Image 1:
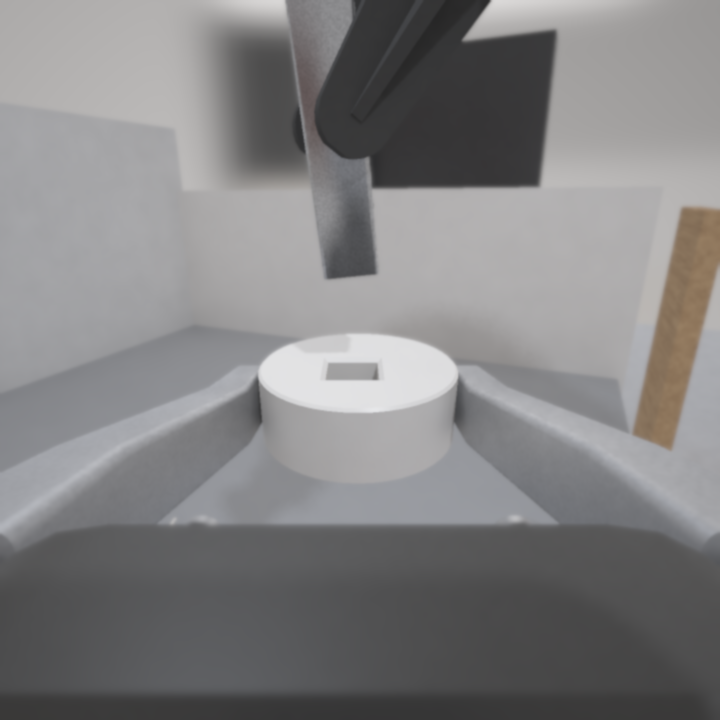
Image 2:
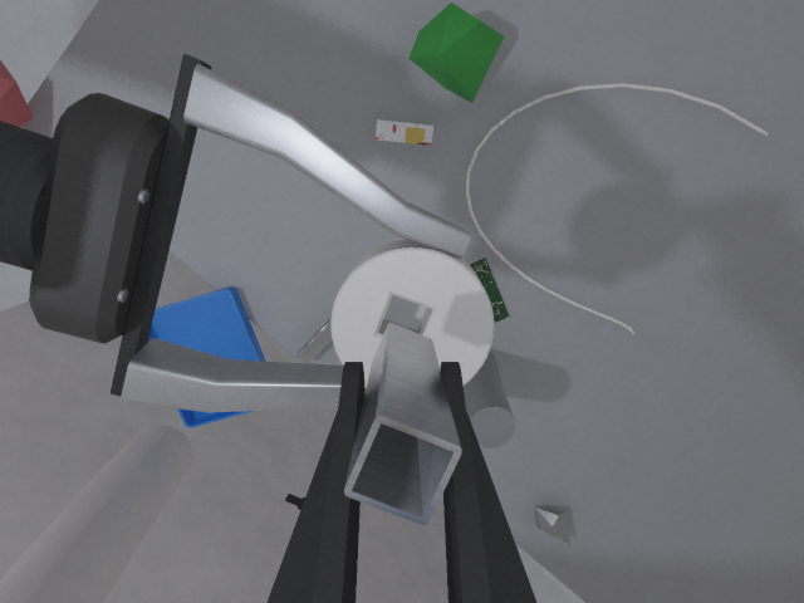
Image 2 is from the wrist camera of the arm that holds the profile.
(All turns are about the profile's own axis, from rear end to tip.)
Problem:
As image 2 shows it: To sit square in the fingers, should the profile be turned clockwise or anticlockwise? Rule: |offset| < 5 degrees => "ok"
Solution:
anticlockwise
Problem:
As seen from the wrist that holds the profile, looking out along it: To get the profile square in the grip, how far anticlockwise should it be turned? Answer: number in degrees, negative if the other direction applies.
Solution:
23
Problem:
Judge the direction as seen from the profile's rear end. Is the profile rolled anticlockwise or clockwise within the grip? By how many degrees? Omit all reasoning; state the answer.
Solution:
clockwise, 23 degrees
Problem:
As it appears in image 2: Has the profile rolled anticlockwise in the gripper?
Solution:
no
